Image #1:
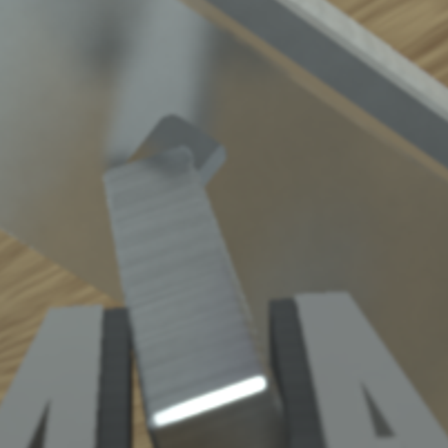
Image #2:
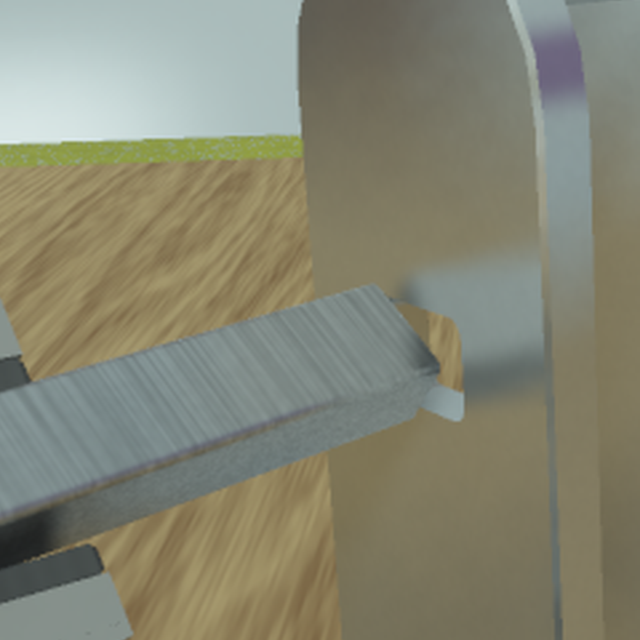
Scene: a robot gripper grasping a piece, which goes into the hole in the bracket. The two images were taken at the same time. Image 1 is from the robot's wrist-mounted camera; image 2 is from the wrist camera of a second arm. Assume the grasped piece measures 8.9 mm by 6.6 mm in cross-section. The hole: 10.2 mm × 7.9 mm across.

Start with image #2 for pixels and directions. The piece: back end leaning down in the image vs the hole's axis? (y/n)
yes
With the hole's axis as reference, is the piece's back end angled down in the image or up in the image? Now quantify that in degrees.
down, 3°
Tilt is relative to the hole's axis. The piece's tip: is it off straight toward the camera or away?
Away, by 8°.
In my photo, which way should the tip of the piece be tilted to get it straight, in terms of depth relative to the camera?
Toward the camera
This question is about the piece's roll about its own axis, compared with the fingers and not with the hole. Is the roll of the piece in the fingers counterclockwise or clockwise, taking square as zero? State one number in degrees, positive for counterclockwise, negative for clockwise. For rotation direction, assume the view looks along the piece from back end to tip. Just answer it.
15
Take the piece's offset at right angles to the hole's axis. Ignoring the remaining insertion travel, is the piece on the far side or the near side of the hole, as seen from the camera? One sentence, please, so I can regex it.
It is on the far side.
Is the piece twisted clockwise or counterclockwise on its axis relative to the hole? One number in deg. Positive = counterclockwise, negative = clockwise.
-37
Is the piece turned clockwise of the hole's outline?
Yes.
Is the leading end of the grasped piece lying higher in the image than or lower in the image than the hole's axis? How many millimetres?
higher, 1.1 mm
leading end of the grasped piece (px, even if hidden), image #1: (154, 187)
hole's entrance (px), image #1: (170, 168)
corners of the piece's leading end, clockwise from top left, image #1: (106, 173), (184, 147), (200, 200), (123, 226)
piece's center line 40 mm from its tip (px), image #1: (210, 396)
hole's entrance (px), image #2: (422, 358)
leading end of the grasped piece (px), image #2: (395, 350)
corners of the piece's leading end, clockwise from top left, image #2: (378, 285), (441, 364), (412, 414), (351, 337)
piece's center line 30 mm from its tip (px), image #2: (38, 467)
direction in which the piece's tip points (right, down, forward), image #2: [0.67, -0.25, 0.70]
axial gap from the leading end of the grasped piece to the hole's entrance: 0.9 mm
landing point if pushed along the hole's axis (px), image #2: (405, 347)
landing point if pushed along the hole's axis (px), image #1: (154, 182)
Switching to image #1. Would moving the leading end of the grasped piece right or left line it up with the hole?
right
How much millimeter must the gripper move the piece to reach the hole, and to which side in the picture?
1.6 mm to the right
